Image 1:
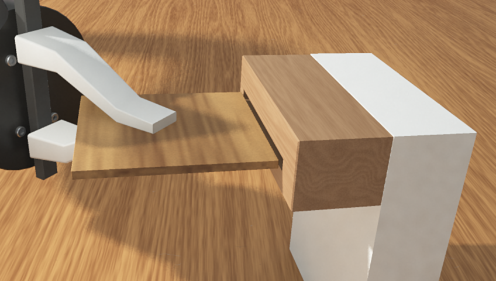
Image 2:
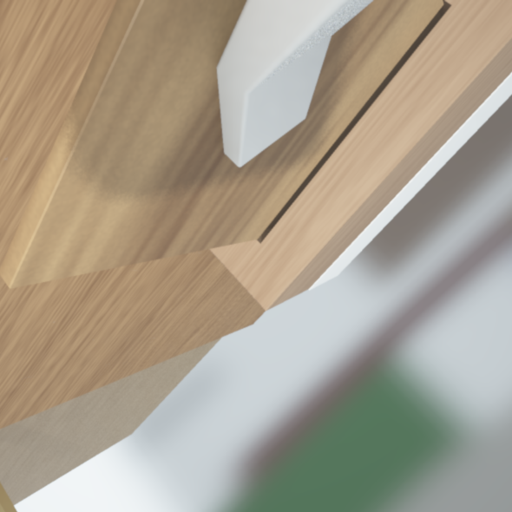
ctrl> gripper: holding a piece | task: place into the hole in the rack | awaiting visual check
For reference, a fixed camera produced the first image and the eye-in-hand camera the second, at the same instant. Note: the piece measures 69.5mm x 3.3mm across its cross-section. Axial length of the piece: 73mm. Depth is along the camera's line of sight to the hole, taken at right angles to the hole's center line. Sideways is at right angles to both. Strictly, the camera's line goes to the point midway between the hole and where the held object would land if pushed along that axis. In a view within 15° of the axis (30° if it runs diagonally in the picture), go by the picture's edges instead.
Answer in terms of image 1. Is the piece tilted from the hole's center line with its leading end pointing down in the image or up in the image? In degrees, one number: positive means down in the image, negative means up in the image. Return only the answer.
0
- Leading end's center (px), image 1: (257, 125)
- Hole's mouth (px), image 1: (260, 125)
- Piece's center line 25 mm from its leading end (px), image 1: (198, 127)
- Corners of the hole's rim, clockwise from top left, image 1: (243, 89), (283, 159), (282, 171), (243, 99)
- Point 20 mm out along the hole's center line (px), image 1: (213, 126)
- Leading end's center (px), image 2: (332, 135)
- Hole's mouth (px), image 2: (334, 135)
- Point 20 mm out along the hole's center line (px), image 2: (303, 125)
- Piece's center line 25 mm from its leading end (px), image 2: (291, 121)
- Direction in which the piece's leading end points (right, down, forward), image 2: [0.51, -0.14, 0.85]
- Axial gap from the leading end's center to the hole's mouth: 1.3 mm
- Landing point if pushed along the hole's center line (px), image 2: (334, 135)
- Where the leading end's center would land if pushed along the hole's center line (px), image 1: (260, 125)
